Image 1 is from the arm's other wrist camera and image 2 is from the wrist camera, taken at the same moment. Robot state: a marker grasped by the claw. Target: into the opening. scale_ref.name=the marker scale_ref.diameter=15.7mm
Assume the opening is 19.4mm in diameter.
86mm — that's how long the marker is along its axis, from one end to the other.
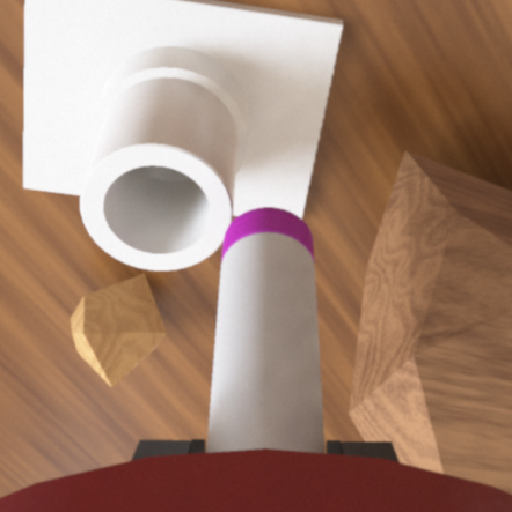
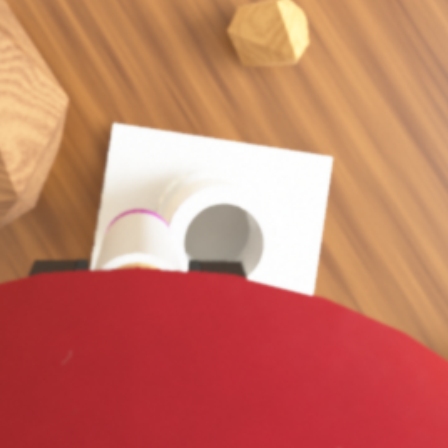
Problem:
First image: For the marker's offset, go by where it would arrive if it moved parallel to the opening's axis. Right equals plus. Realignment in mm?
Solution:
-20 mm
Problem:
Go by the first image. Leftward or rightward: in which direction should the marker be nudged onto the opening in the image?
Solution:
Leftward
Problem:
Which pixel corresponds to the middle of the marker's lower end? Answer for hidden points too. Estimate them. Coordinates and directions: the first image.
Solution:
(268, 240)
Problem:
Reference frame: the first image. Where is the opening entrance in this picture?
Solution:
(156, 211)
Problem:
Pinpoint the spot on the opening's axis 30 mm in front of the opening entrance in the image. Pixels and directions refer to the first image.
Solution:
(136, 319)
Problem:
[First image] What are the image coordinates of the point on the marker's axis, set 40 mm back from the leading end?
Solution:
(266, 406)
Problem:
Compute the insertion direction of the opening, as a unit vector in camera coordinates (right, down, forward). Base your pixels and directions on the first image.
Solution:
[-0.01, -0.57, 0.82]
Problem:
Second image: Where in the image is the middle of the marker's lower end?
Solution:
(138, 243)
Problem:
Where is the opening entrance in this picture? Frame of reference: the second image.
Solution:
(224, 243)
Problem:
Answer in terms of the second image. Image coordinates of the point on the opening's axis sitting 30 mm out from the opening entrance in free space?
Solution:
(240, 266)
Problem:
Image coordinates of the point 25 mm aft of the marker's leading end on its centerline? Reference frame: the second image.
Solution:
(138, 262)
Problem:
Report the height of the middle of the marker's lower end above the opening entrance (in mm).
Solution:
7 mm
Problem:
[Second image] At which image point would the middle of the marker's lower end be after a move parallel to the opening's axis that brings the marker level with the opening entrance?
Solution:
(138, 238)
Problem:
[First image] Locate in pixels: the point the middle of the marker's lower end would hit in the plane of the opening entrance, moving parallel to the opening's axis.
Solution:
(268, 217)
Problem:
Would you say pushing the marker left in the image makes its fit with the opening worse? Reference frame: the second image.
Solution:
Yes
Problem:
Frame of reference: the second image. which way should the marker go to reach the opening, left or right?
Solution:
right
